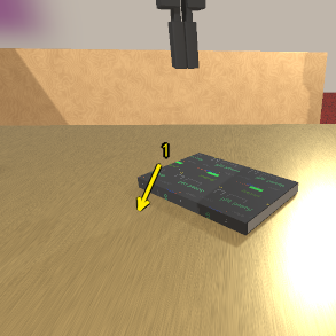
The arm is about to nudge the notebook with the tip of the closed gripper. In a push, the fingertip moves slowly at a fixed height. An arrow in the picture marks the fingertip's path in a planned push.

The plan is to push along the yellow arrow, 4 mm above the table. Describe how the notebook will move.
It slides, and turns counterclockwise by about 35° (seen from above).
